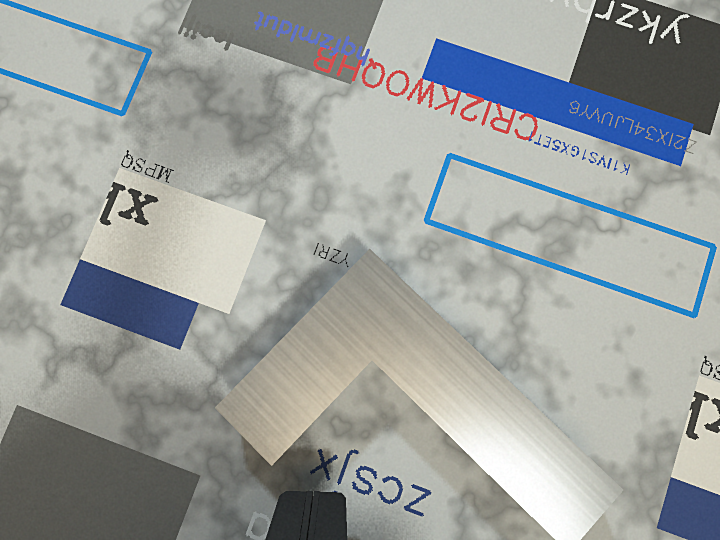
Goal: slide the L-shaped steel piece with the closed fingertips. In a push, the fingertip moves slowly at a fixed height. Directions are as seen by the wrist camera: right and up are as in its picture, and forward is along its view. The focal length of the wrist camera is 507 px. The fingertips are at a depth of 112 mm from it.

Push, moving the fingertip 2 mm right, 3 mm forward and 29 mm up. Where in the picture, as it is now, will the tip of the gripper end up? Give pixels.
[325, 363]

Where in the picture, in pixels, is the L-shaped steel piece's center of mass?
[411, 387]

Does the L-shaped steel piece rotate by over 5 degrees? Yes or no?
Yes

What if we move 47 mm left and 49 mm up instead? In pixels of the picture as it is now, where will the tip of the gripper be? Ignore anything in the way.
[98, 276]

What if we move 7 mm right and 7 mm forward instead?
[345, 484]
